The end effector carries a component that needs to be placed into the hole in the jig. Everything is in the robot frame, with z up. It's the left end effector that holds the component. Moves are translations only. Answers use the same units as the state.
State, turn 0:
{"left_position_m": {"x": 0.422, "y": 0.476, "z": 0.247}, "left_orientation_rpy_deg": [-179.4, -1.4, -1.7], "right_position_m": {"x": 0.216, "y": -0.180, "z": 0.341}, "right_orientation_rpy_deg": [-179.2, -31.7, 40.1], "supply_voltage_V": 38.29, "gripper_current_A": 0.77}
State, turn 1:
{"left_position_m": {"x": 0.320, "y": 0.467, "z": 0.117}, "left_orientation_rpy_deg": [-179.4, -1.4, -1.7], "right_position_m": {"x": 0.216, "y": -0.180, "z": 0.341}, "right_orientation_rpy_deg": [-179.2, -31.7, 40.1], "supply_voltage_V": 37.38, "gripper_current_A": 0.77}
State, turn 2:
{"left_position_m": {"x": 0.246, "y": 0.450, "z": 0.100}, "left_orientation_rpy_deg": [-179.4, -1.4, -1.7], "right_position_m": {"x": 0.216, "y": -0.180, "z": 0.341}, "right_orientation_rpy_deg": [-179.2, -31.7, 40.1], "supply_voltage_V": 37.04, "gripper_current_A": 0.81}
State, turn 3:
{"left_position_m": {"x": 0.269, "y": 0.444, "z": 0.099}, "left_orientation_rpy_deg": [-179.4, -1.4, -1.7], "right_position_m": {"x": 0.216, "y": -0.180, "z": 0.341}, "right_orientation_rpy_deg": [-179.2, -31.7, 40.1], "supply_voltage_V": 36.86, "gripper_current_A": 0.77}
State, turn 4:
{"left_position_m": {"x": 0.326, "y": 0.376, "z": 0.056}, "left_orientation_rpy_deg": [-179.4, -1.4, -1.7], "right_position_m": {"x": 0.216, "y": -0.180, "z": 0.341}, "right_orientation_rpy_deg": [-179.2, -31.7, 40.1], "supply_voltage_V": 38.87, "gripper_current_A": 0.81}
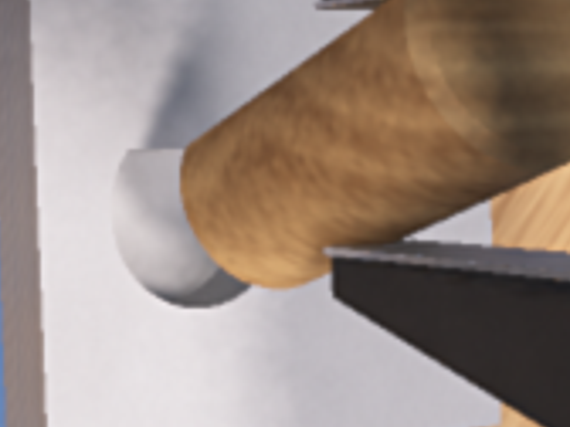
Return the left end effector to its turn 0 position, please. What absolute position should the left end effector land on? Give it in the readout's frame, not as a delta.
{"x": 0.422, "y": 0.476, "z": 0.247}
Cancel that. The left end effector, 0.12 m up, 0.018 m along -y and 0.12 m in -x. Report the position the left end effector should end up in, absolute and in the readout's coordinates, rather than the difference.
{"x": 0.206, "y": 0.358, "z": 0.176}
